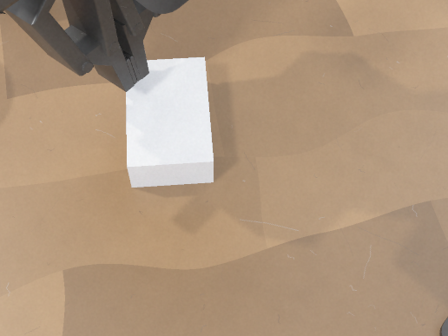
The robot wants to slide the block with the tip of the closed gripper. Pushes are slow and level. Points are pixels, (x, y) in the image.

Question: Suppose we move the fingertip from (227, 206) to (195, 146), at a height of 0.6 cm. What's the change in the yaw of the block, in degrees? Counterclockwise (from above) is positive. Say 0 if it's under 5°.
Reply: 15
